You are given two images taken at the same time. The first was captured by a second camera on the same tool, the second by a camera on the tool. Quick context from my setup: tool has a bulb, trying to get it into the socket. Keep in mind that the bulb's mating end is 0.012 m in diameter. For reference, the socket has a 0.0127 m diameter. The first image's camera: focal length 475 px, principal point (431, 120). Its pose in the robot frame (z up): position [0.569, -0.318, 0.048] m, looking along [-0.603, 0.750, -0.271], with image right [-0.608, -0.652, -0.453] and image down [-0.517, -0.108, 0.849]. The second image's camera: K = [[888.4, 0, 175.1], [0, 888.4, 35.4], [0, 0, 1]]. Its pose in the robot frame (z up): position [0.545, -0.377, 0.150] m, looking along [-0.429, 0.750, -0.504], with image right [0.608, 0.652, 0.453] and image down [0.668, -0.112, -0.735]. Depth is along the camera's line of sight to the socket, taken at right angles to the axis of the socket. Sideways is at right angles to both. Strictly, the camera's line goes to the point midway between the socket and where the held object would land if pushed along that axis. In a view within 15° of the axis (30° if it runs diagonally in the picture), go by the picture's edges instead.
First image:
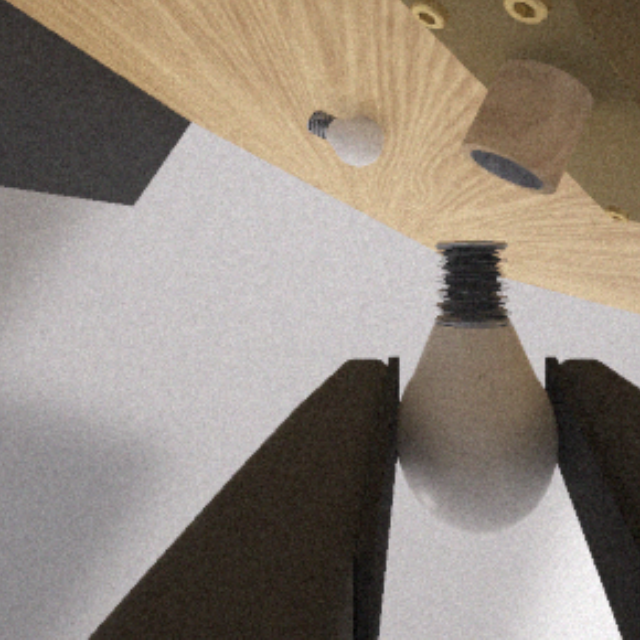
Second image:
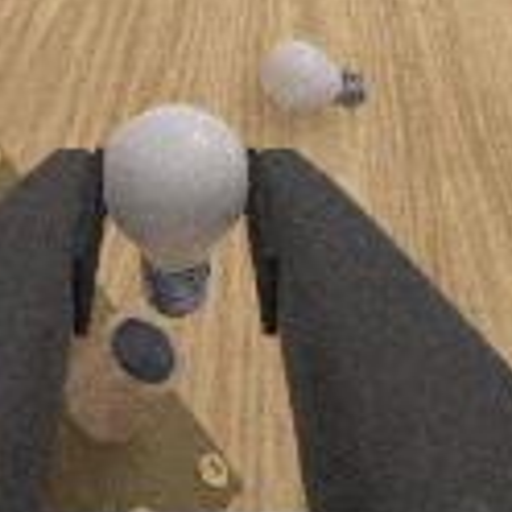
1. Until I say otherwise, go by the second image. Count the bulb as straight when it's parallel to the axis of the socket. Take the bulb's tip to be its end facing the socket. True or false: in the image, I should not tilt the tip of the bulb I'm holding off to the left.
False

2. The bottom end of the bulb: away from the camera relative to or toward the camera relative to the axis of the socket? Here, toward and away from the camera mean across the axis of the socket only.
Away

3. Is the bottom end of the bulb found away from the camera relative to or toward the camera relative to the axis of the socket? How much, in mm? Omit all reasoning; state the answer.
3 mm away
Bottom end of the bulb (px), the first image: (471, 242)
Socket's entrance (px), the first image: (506, 170)
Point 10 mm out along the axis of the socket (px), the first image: (479, 227)
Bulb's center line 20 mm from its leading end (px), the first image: (474, 382)
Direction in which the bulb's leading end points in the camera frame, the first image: [0.00, -0.95, 0.30]
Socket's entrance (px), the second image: (143, 350)
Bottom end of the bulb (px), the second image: (175, 291)
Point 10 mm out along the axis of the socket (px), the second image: (169, 317)
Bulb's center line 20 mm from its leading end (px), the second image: (175, 207)
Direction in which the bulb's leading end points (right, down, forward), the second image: [0.00, 0.83, 0.56]
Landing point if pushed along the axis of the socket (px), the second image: (144, 332)
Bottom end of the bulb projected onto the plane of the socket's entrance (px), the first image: (502, 174)
